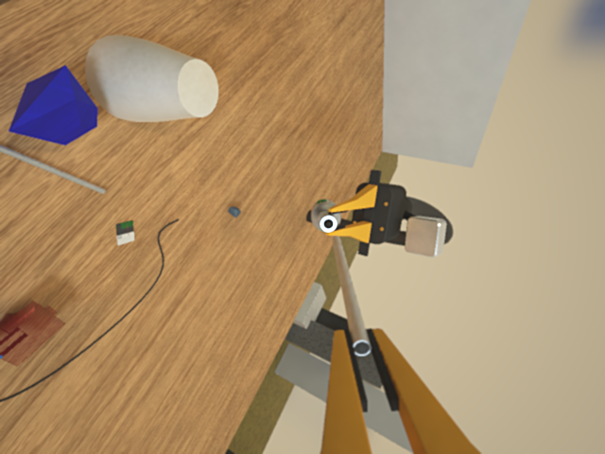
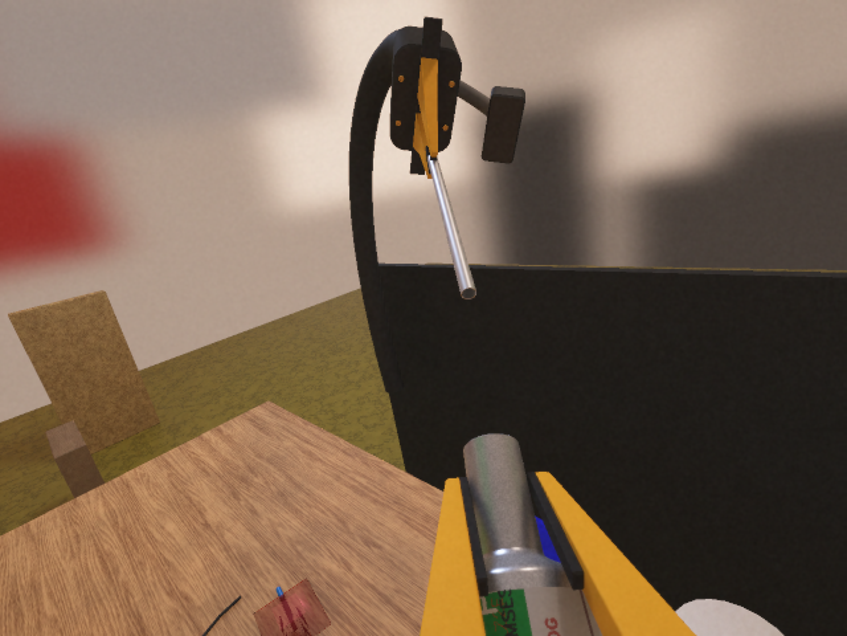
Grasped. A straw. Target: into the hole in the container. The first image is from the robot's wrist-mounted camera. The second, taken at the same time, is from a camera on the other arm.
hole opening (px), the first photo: [328, 223]
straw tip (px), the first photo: [336, 239]
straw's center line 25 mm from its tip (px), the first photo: [338, 249]
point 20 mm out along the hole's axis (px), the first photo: [330, 228]
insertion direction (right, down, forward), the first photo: [0.01, -0.21, 0.98]
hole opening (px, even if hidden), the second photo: [490, 447]
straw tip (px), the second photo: [468, 293]
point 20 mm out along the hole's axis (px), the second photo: [481, 393]
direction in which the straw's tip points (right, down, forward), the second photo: [0.10, 0.69, -0.71]
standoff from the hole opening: 69.8 mm
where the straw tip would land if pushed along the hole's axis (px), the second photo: [496, 445]
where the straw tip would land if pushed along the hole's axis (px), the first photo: [329, 222]

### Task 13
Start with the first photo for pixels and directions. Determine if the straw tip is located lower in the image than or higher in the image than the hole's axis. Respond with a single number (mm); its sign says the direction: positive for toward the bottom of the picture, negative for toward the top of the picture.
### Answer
-1.8

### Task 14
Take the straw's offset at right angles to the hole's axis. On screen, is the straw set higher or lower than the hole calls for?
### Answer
higher

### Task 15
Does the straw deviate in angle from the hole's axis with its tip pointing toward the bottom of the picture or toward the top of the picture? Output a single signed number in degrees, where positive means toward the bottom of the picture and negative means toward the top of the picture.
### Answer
-3

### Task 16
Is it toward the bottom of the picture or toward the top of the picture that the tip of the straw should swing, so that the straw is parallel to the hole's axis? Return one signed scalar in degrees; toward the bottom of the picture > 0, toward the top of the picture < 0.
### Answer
3

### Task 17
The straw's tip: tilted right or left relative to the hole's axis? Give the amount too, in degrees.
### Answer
1° right

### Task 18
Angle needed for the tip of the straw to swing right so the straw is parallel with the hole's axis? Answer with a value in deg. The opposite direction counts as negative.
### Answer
-1

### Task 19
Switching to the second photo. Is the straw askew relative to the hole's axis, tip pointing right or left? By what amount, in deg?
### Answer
3° right
